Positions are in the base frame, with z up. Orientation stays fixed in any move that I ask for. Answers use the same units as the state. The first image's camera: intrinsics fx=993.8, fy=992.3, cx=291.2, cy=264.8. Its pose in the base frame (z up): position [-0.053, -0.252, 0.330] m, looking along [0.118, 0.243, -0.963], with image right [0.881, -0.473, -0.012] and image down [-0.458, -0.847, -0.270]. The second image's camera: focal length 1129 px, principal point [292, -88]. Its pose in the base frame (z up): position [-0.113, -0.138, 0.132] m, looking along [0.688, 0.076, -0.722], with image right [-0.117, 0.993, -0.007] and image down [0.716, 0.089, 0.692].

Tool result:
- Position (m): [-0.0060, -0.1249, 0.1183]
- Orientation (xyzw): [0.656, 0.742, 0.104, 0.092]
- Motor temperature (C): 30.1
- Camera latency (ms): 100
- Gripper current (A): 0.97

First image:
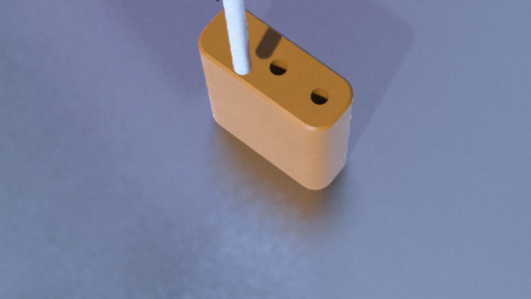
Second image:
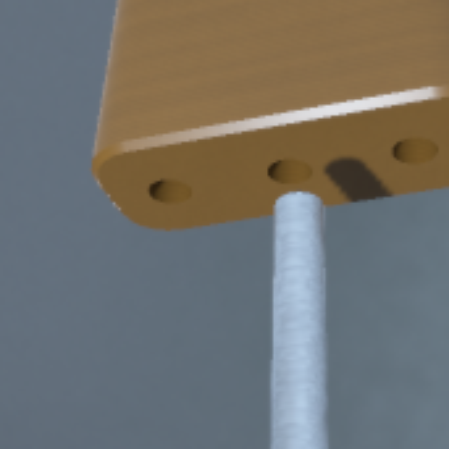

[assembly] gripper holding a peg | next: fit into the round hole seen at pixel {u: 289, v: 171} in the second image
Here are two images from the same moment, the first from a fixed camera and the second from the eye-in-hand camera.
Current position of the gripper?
[-0.0060, -0.1249, 0.1183]
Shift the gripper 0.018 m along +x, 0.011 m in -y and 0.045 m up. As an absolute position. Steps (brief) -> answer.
Now at [-0.0060, -0.1249, 0.1183]
Move by [0.0180, -0.0110, 0.0450]
x: -0.0060 + 0.0180 = 0.0120
y: -0.1249 - 0.0110 = -0.1359
z: 0.1183 + 0.0450 = 0.1633
So: [0.0120, -0.1359, 0.1633]
